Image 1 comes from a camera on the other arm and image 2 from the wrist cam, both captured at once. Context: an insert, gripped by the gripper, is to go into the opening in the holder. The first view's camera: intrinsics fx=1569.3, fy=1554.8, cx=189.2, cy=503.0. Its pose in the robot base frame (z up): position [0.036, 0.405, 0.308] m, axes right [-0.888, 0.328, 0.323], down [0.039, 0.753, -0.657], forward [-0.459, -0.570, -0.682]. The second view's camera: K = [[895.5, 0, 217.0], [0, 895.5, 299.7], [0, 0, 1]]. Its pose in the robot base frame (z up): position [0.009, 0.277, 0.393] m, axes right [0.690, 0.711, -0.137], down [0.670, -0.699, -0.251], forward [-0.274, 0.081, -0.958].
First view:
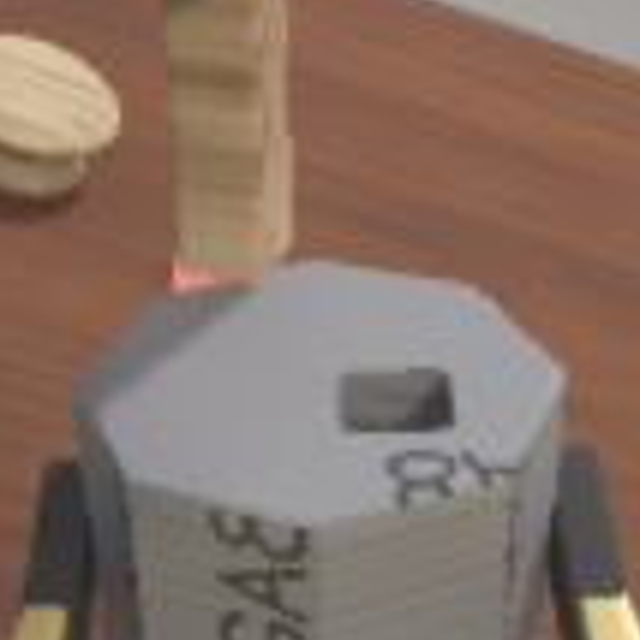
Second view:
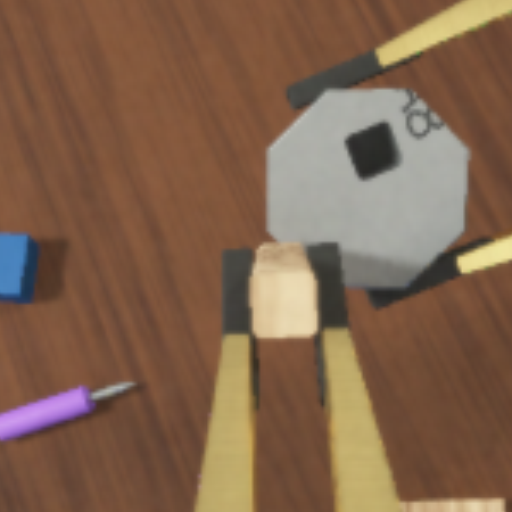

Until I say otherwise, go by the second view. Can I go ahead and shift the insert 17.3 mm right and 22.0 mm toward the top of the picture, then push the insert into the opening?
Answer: Not yet. Tilt the insert's back end 3° left and 2° toward the bottom of the picture, pivoting on its tip. Roll it 19° counterclockwise, as seen from its back end. Then make that move, and push it straight in.
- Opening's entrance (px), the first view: (395, 399)
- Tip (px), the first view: (235, 255)
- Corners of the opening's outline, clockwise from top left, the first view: (336, 371), (448, 367), (458, 430), (339, 433)
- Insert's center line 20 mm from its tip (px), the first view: (227, 53)
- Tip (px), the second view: (281, 264)
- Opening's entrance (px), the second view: (374, 151)
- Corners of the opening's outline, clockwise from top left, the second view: (342, 138), (388, 118), (405, 164), (360, 182)
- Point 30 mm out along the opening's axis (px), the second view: (385, 152)
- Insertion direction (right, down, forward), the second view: [0.11, -0.17, 0.98]
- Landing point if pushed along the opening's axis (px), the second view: (281, 264)
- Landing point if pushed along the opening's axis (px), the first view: (235, 259)
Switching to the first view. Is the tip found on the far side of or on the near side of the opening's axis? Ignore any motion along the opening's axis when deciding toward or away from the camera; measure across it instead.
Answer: Far side
